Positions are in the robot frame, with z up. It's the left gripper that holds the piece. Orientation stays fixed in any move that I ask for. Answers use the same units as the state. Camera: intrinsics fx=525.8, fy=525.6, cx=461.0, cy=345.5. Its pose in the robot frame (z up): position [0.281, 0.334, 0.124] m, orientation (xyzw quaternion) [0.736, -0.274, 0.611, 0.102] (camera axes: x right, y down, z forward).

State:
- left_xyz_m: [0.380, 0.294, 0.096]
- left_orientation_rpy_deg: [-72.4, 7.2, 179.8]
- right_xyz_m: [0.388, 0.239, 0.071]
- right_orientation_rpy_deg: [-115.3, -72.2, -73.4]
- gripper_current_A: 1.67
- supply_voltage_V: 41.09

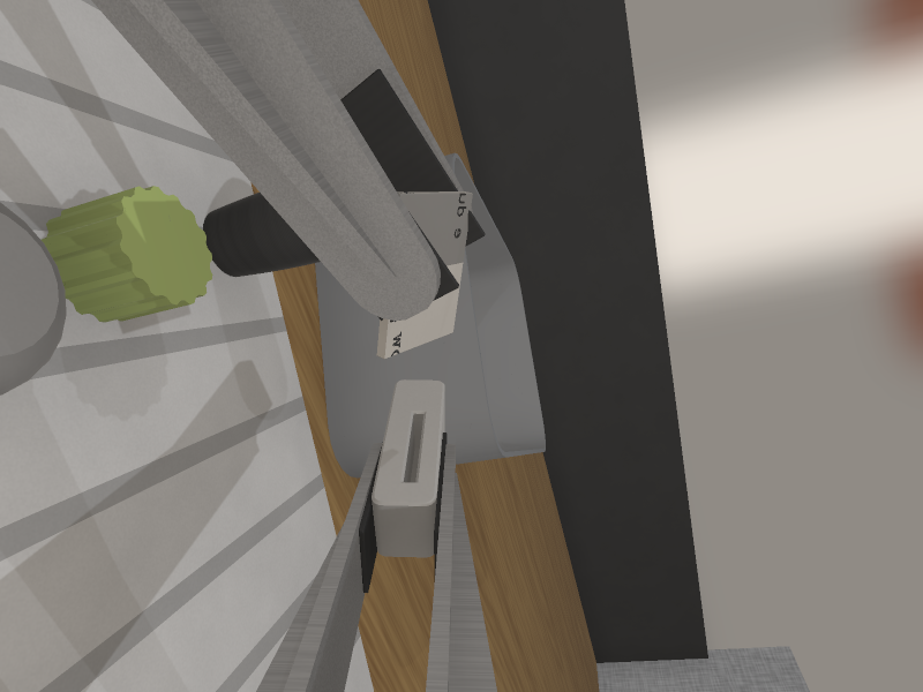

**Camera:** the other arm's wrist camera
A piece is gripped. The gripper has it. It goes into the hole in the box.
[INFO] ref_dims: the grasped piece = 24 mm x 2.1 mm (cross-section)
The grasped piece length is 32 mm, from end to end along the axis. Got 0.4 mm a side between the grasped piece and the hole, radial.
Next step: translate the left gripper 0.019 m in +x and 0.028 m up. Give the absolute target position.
[0.399, 0.294, 0.124]
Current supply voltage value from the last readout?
41.09 V
